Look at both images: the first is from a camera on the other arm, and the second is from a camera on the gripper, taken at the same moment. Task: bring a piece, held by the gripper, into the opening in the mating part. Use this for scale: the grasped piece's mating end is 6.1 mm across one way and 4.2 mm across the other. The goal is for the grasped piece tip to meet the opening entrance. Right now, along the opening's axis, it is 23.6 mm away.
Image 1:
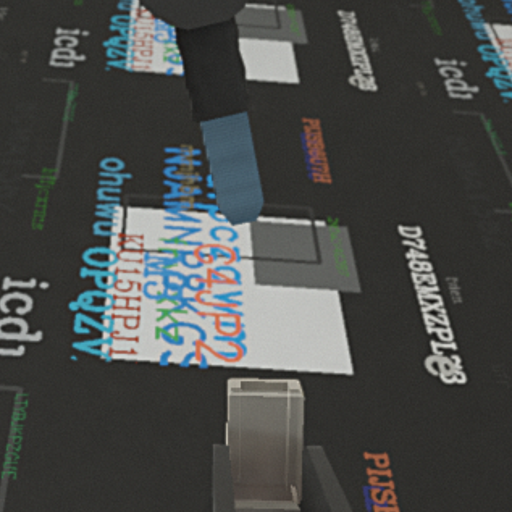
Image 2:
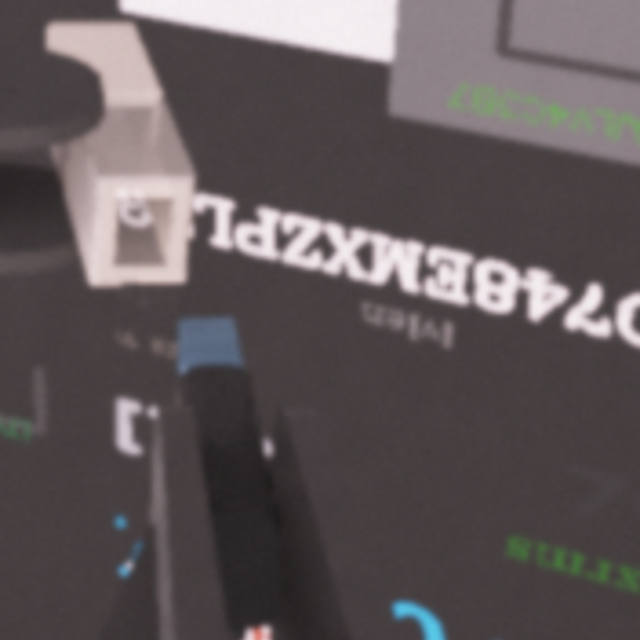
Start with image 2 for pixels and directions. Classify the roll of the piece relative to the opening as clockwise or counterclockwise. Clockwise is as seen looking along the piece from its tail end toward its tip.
Counterclockwise

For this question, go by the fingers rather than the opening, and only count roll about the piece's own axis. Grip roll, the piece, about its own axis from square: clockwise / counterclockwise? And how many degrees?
3° counterclockwise

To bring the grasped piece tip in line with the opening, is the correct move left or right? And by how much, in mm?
1.6 mm left

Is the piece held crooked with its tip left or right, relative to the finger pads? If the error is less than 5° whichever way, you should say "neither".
neither

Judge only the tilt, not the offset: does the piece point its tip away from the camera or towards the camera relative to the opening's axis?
Away

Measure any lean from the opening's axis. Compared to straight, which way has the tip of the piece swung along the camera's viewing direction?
Away from the camera

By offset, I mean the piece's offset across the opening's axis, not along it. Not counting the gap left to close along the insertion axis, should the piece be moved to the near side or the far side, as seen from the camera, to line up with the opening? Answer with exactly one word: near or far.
far

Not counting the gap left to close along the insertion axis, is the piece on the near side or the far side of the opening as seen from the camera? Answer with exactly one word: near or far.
near

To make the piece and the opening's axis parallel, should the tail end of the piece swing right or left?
Right
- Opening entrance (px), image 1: (264, 385)
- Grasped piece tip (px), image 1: (243, 221)
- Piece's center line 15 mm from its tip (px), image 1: (222, 115)
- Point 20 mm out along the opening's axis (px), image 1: (268, 247)
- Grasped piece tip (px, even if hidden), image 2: (204, 344)
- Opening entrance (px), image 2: (143, 232)
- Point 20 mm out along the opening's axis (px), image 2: (187, 358)
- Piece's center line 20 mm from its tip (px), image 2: (219, 447)
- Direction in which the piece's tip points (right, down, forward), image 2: [0.06, -0.25, 0.97]
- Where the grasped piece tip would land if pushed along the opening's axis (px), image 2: (150, 197)
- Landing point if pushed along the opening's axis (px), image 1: (240, 384)

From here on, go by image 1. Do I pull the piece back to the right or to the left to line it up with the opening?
right

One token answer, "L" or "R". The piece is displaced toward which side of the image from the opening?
L

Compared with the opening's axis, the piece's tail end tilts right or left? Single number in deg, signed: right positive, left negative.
-12

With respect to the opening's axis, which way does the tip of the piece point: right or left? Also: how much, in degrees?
12° right
